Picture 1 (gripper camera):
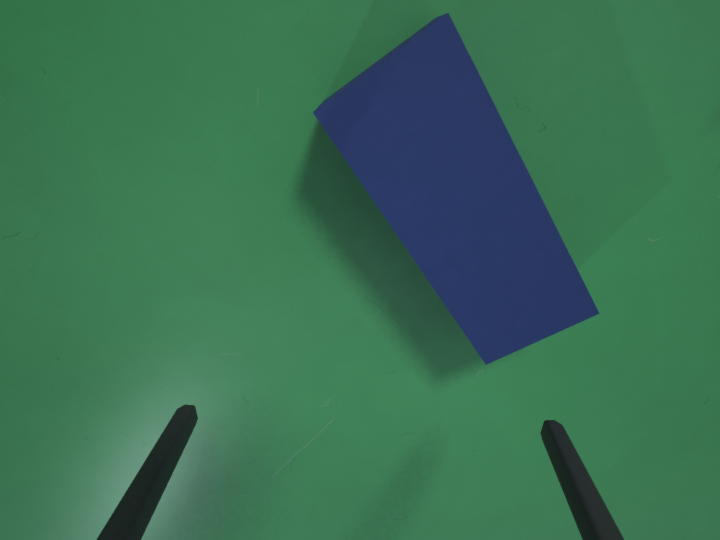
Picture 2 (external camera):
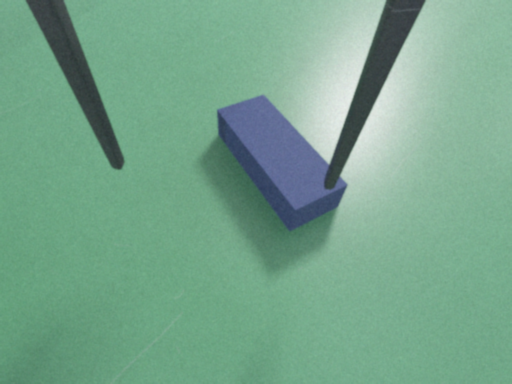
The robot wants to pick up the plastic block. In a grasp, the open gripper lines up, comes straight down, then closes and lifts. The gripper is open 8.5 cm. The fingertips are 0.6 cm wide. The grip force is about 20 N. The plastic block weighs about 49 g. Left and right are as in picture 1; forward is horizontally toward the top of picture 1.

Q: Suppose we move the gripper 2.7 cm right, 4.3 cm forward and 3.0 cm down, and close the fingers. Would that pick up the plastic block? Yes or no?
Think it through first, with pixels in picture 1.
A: Open fingertips: (311, 208) and (643, 217)
Their height above the table: 1.1 cm
Way in: clear.
The fingers overlap it by 0.9 cm from their tips.
Width at the pads: 4.2 cm
Once gripped, the pads press on it about 25° from head-on.
Weight: about 49 g
Center of mass: (463, 208), 0.1 cm horizontally from the middle of where it's gripped
The pads can hold that.
Answer: Yes

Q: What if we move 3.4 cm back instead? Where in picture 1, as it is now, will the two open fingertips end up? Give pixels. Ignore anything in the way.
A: (218, 498) and (517, 512)

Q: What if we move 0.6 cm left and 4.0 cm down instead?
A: (222, 319) and (481, 328)

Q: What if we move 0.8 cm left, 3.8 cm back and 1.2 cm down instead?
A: (207, 469) and (478, 481)
